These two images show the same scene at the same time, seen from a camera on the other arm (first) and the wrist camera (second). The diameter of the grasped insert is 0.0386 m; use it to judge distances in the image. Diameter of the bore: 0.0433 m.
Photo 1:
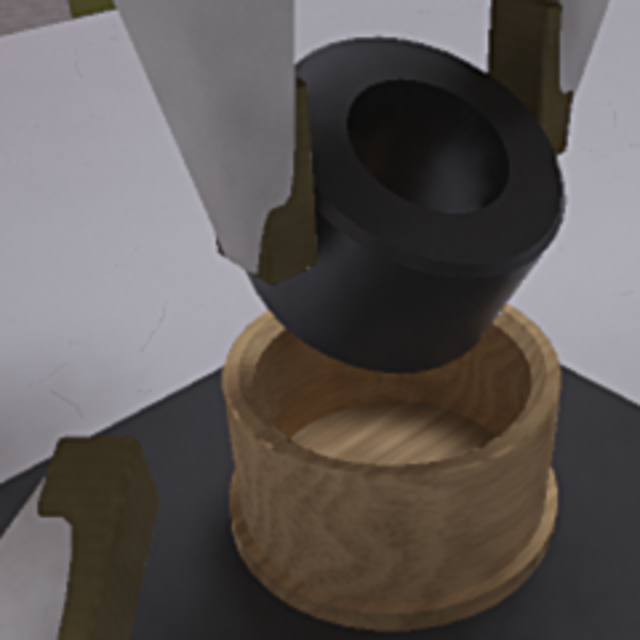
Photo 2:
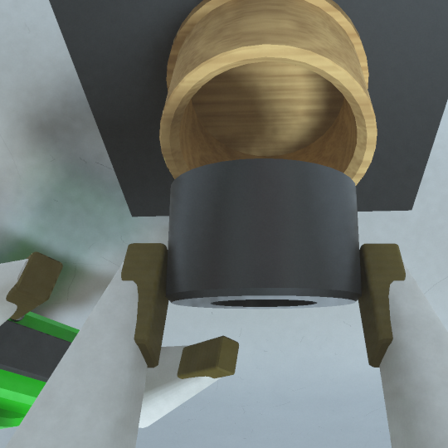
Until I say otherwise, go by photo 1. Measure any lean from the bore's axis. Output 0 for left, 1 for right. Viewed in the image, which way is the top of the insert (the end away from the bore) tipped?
1
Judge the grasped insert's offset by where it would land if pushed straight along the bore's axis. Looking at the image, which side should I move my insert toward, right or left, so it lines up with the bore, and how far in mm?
Right, 3 mm
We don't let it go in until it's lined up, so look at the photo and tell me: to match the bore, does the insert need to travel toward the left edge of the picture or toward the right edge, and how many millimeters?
Toward the right edge, 3 mm
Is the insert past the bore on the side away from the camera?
Yes
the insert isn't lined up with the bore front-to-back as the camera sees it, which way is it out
back, away from the camera
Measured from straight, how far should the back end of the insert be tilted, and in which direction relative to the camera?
21°, away from the camera
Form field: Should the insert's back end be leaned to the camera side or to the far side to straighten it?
The back end should be leaned 21° to the far side.
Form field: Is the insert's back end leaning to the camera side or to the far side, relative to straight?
The back end leans 21° to the camera side.
